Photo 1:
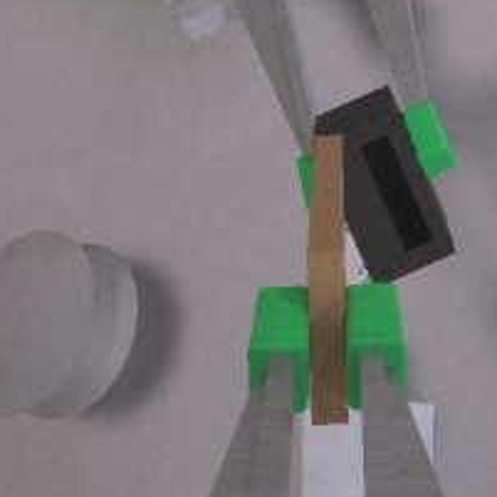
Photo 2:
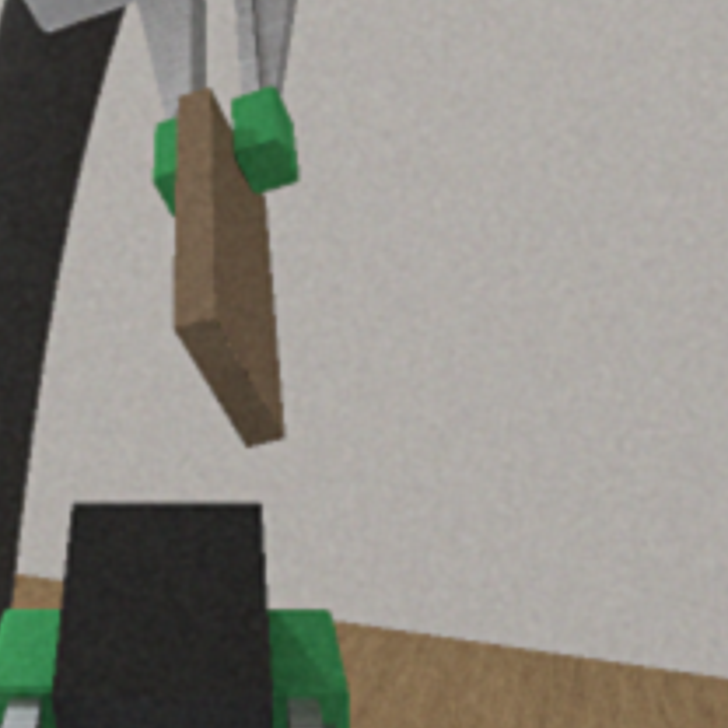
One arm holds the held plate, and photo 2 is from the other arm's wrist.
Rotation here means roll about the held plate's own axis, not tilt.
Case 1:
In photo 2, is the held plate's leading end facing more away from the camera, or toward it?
toward
